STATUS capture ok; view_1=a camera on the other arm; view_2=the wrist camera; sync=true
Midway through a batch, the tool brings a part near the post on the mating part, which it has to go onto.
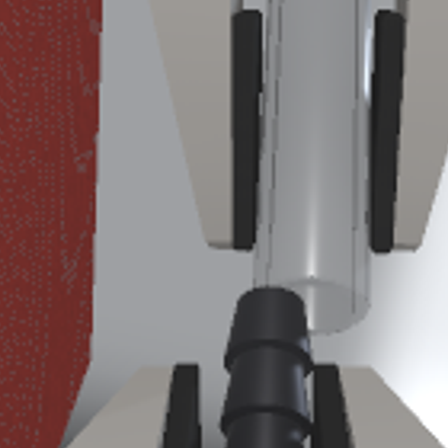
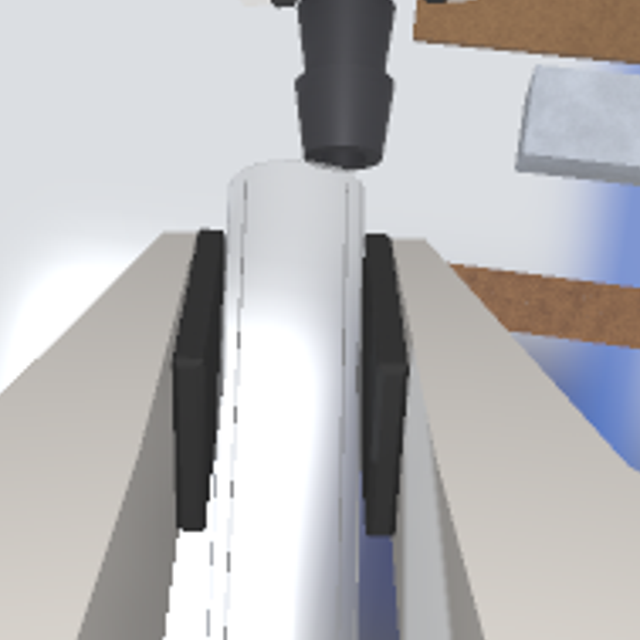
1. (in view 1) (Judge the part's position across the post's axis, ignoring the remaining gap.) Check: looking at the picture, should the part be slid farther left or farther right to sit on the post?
Farther left
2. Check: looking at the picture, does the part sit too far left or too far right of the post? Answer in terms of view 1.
Too far right
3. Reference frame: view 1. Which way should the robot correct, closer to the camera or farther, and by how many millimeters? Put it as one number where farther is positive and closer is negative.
-2.9 mm
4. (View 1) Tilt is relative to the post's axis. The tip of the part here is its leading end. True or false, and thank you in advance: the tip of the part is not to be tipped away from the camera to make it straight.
True
